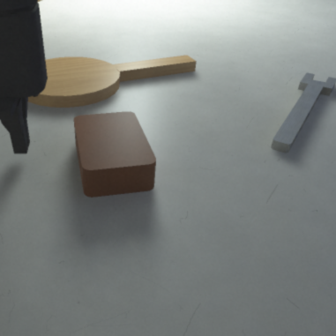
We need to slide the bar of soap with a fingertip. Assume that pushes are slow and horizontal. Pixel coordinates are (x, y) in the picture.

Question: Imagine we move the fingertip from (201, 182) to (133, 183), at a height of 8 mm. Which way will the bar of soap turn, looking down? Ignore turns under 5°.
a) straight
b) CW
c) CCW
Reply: b

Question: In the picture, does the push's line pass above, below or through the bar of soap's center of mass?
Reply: Below it

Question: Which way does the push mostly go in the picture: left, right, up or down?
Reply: left
